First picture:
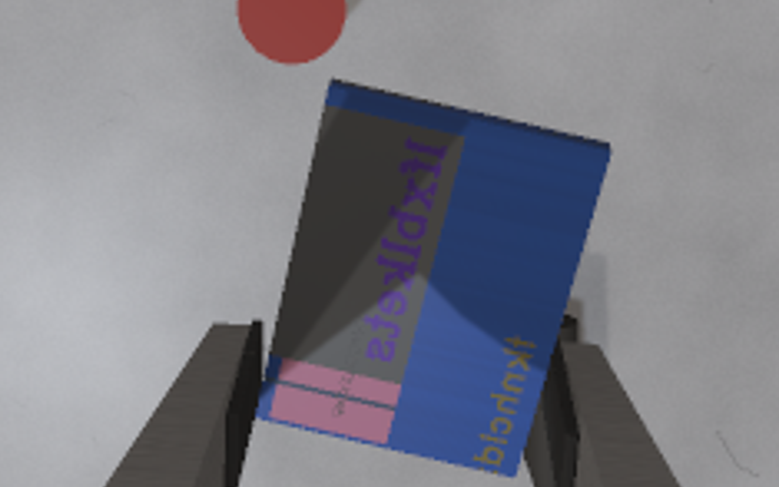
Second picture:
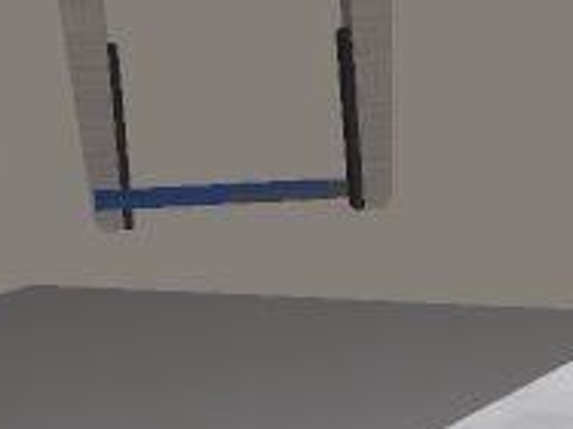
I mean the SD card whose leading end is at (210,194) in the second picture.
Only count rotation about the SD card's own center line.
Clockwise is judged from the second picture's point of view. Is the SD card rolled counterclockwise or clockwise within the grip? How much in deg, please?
clockwise, 1.8°

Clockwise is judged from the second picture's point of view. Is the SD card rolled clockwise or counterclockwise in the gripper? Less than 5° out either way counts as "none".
none
